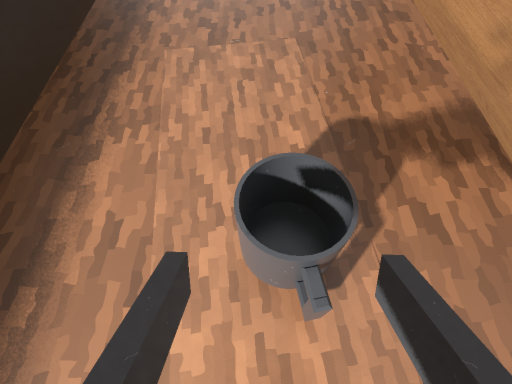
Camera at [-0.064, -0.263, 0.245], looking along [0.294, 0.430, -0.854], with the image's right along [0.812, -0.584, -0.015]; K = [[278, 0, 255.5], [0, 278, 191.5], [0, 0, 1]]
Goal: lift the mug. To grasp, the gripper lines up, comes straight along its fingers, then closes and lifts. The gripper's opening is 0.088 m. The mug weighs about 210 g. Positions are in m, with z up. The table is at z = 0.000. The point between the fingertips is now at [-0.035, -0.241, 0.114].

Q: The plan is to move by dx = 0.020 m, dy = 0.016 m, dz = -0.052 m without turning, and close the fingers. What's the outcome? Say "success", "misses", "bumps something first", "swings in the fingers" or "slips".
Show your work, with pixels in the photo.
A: Open fingertips: [221, 257] and [352, 259]
Their height above the table: 0.062 m
Way in: clear.
The fingers overlap it by 0.016 m from their tips.
Width at the pads: 0.054 m
Once gripped, the pads press on it head-on.
Weight: about 210 g
Center of mass: [291, 233]
The pads can hold that.
Answer: success

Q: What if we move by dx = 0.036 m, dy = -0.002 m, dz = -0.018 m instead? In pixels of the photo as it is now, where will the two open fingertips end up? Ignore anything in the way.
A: [254, 246] and [412, 248]

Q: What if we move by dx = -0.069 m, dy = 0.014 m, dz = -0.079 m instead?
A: [113, 348] and [246, 351]

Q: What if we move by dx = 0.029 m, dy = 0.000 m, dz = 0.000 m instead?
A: [240, 238] and [417, 241]

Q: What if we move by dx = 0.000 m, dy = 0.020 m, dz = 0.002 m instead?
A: [169, 239] and [348, 242]

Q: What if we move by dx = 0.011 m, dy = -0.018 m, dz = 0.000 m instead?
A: [230, 290] and [426, 294]

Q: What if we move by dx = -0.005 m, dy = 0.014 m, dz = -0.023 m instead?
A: [178, 269] and [337, 271]

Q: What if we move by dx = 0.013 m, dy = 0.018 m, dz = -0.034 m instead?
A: [206, 251] and [350, 253]
